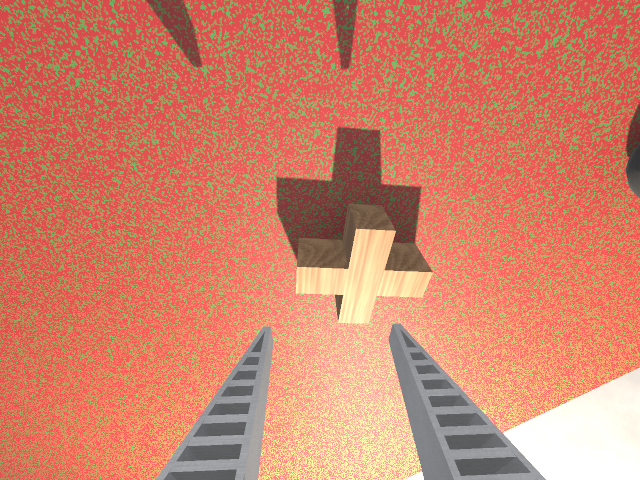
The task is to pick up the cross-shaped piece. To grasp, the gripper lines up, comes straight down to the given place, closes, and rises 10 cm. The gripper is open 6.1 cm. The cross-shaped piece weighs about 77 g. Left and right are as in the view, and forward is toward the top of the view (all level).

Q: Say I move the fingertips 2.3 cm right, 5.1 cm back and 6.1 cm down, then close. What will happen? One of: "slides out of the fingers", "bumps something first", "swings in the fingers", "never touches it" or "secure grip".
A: secure grip
